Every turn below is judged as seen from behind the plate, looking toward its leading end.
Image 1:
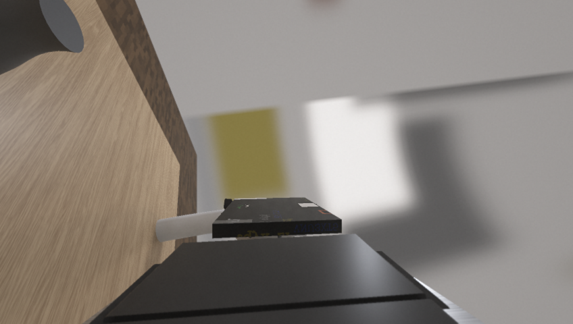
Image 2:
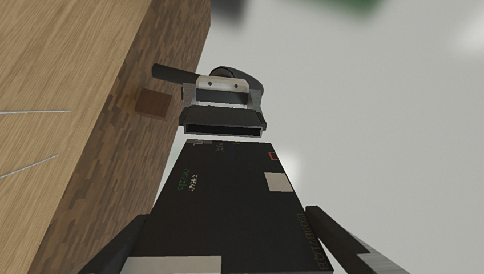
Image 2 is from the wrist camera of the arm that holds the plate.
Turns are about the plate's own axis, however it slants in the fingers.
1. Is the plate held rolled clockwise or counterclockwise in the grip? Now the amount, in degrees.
clockwise, 4°
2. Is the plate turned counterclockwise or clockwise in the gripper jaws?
clockwise
